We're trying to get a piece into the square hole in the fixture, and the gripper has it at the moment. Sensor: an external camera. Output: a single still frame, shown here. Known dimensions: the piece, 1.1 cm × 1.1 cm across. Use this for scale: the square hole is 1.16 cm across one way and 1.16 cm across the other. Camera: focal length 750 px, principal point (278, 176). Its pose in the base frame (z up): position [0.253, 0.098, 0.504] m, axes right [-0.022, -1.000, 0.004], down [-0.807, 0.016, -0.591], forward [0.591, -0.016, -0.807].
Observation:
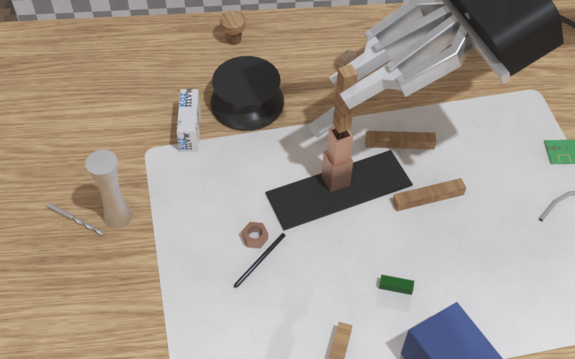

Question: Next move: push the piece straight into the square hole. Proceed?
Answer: Yes. It's lined up and straight, so guide it straight in.

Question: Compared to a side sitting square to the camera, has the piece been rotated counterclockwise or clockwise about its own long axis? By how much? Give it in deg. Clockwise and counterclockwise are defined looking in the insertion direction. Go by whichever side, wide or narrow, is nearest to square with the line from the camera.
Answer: counterclockwise, 30.2°

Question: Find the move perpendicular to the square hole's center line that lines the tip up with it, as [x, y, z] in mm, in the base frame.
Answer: [0.3, 0.1, 0.0]

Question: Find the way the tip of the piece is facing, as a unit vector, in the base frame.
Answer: [0.00, 0.00, -1.00]
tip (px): (341, 126)
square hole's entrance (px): (340, 132)
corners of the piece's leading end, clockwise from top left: (332, 123), (345, 119), (350, 129), (338, 133)
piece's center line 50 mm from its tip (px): (346, 83)
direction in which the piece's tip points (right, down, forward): [0.00, 0.59, 0.81]
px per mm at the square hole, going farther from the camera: 0.9
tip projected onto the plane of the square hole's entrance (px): (341, 133)
